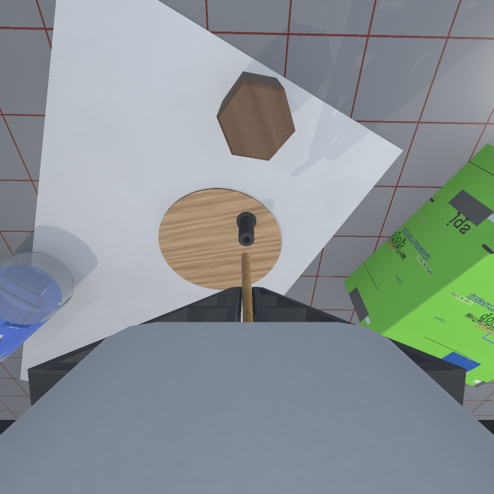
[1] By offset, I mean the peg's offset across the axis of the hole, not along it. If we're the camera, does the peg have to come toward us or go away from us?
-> away from us

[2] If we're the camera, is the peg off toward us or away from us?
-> toward us

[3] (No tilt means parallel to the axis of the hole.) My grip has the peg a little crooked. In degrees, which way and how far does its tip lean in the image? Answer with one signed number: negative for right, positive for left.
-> 2°
